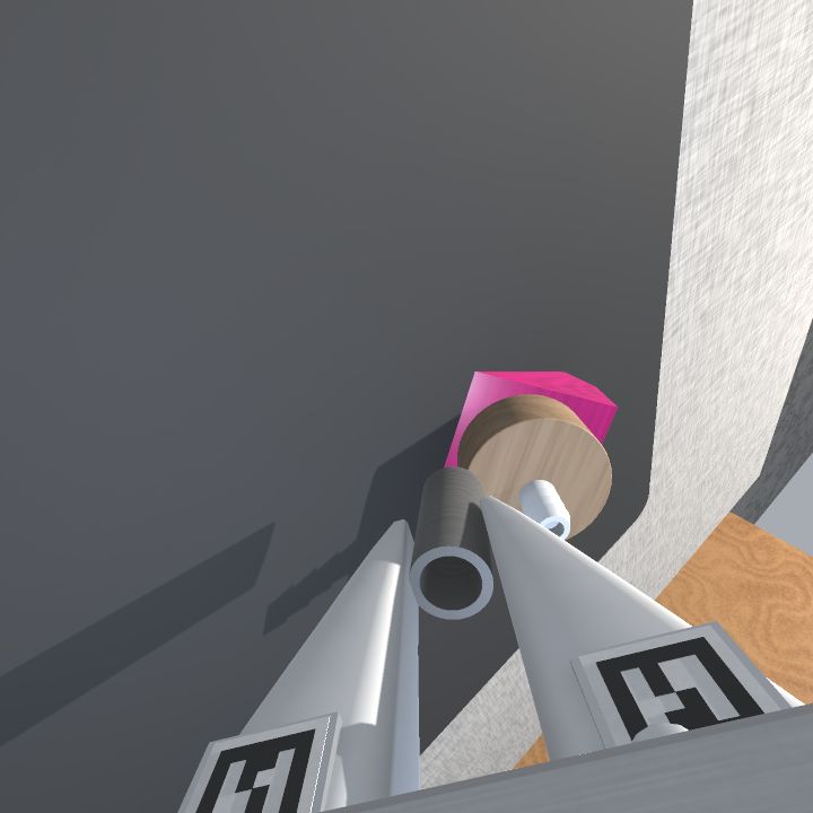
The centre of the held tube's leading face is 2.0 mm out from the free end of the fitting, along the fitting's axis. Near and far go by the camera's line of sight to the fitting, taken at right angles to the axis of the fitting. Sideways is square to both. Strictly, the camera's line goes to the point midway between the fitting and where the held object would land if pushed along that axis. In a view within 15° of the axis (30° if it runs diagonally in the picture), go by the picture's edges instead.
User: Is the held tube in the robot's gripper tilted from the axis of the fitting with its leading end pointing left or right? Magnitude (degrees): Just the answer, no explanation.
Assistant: Right, 5°
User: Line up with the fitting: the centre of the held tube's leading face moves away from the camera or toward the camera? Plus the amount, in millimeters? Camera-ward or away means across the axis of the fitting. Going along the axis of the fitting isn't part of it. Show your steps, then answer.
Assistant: Leading end at x=453, y=494, fitting at x=553, y=530
Gap along the axis ≈ 2.0 mm
Pushed straight on, it lands at x=452, y=490
Its miss has a component of 68.2 px toward the camera
Scale that way ≈ 3.05 px/mm
Offset = 68.2 / 3.05 = 22.4 mm
Answer: Away, 22.4 mm
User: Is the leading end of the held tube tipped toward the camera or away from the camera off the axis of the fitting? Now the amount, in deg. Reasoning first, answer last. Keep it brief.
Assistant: Leading end at x=453, y=494
30 mm back along its center line: x=451, y=556
If it were straight, that would be at x=467, y=566
The difference has a component of 13.9 px toward the camera
At about 3.85 px/mm, that's 13.9 / 3.85 = 3.6 mm
Its rear end leans asin(3.6 / 30) = 7° that way, so its leading end points away from the camera
Answer: Away, 7°
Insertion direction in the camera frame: [-0.02, -0.36, 0.93]
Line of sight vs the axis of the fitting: 38°
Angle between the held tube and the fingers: 5°
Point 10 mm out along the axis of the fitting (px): x=564, y=552
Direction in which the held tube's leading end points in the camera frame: [0.10, -0.28, 0.96]
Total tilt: 8°
